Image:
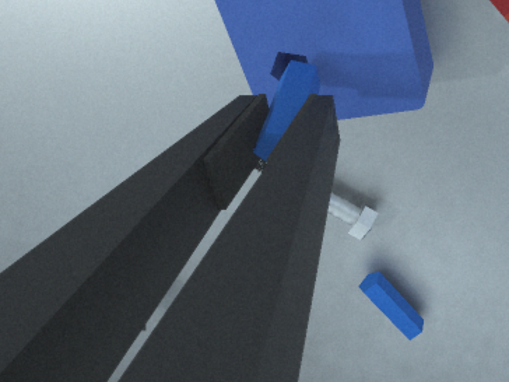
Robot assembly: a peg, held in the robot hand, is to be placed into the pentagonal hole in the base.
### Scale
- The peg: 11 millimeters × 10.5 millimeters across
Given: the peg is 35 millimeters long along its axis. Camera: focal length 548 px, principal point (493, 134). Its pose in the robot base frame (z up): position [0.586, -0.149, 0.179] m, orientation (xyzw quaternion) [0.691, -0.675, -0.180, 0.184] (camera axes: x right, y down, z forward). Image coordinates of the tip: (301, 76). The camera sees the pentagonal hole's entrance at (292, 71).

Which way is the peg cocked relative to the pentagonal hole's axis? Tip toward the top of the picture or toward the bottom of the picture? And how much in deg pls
Up, 6°

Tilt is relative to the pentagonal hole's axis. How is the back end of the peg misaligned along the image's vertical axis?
Tilted down

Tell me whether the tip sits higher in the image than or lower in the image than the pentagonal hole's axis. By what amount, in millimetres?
Higher, 0.9 mm

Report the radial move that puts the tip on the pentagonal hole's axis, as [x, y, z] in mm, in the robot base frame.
[-1.0, 4.8, 0.0]

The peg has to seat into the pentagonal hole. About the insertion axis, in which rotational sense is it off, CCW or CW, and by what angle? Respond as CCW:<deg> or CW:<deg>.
CW:8

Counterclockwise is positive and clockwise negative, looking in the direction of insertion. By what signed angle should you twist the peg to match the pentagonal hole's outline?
+8°

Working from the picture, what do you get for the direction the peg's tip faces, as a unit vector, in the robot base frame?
[0.10, 0.13, -0.99]

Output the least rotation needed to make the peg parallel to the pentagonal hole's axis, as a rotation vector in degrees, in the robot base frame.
[-7, 6, 0]

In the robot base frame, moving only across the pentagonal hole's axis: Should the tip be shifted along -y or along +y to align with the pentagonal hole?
+y

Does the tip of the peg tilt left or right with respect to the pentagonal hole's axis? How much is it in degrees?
Left, 7°

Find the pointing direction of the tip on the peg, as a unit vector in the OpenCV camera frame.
[-0.13, -0.58, 0.80]

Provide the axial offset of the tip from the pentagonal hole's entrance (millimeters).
6.3 mm

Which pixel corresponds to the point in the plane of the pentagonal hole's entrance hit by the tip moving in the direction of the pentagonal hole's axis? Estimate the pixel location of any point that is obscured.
(307, 68)

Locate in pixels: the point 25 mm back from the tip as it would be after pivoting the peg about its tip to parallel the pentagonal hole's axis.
(270, 118)

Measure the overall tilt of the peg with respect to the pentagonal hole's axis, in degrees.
9°
